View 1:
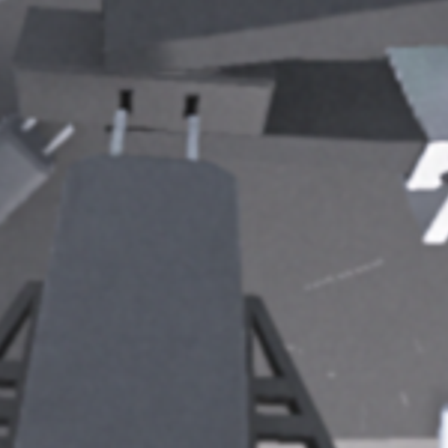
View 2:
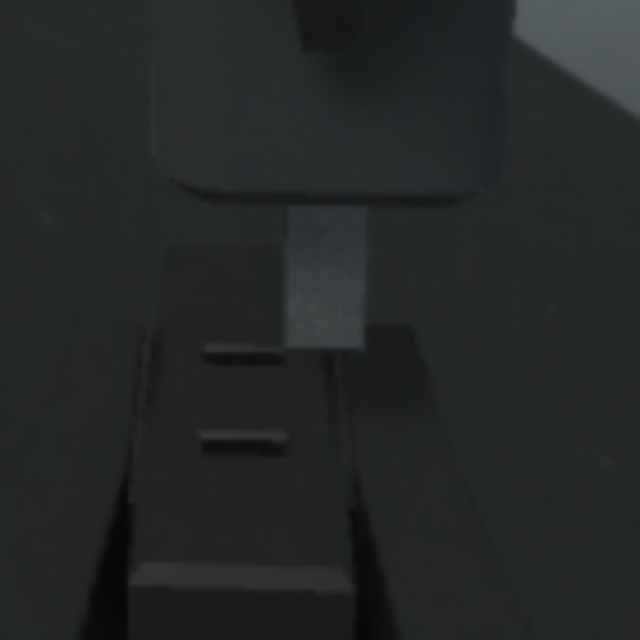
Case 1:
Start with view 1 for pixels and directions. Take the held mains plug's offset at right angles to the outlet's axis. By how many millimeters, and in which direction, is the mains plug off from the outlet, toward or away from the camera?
6 mm toward the camera
